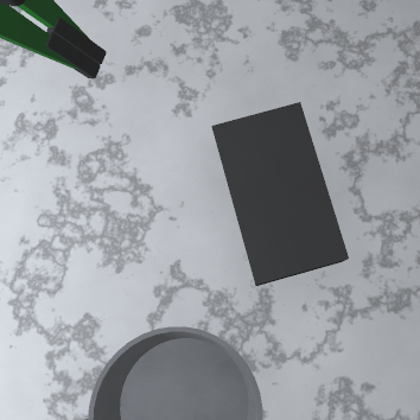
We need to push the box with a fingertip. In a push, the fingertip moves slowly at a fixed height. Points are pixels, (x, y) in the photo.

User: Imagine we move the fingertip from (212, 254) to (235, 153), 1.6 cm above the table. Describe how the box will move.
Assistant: It slides, and turns clockwise by about 15° (seen from above).
